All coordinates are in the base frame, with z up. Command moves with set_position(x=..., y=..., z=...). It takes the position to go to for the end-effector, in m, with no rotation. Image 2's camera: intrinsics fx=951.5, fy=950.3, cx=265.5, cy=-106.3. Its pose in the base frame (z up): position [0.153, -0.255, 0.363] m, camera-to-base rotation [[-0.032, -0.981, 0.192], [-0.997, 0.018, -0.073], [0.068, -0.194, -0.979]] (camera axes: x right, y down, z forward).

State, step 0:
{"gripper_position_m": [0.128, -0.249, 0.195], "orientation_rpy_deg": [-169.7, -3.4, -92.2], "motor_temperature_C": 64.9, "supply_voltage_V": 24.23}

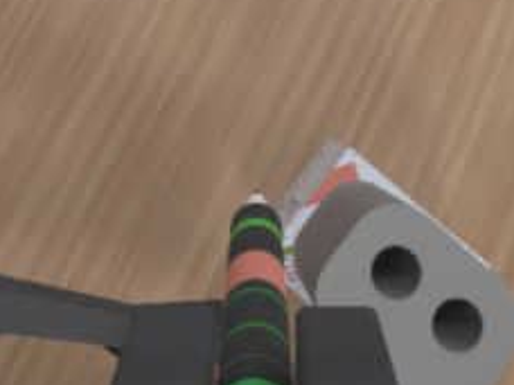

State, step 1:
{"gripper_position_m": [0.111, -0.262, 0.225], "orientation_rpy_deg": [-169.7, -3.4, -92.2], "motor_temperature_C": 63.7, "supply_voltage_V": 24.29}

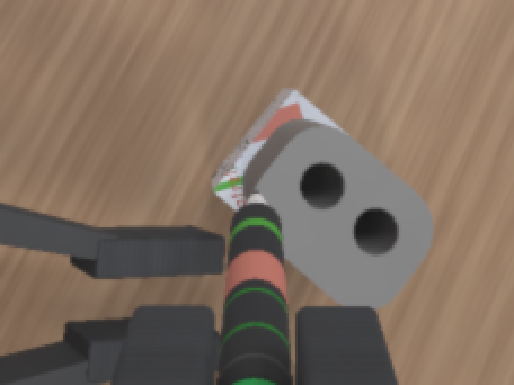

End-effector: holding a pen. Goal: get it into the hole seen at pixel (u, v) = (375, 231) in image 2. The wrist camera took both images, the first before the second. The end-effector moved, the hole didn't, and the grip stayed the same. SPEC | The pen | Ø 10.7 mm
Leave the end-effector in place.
set_position(x=0.111, y=-0.262, z=0.225)

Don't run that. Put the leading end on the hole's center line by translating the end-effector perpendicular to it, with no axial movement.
set_position(x=0.097, y=-0.295, z=0.225)

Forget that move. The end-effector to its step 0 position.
set_position(x=0.128, y=-0.249, z=0.195)
